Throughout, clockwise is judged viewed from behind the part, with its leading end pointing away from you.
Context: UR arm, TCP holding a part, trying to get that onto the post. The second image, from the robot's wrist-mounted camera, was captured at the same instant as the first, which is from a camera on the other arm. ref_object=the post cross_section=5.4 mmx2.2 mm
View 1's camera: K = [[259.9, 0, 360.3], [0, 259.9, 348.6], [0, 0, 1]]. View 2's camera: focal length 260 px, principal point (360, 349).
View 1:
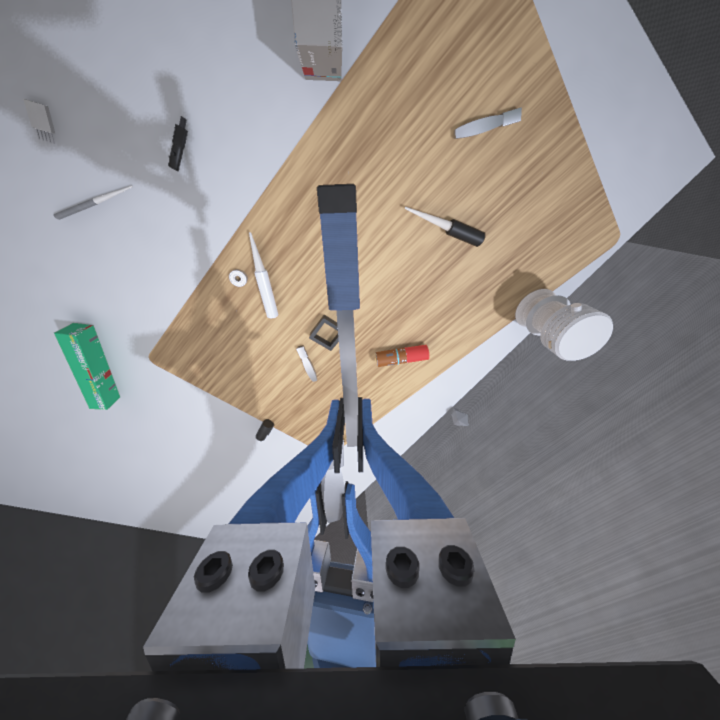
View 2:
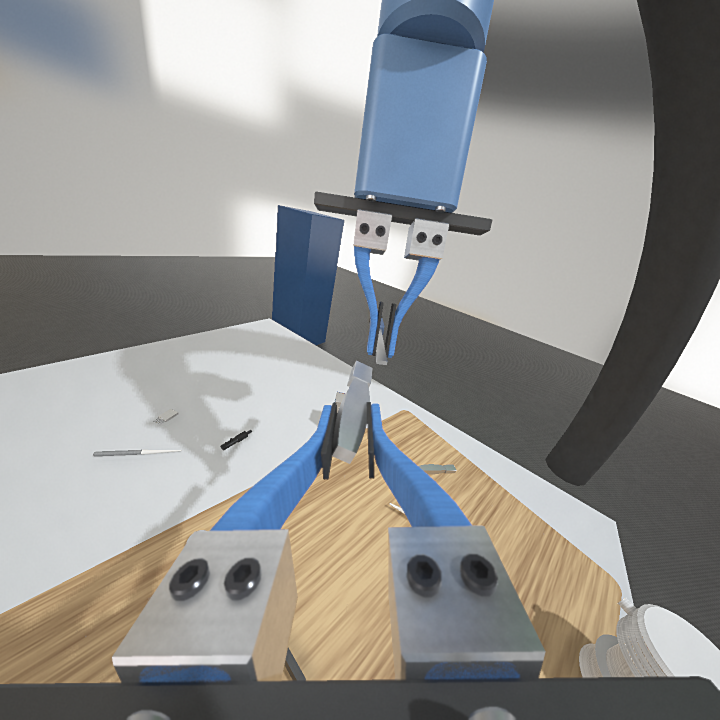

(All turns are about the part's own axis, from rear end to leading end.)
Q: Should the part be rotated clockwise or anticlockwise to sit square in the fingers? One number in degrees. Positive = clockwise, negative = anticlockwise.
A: -27
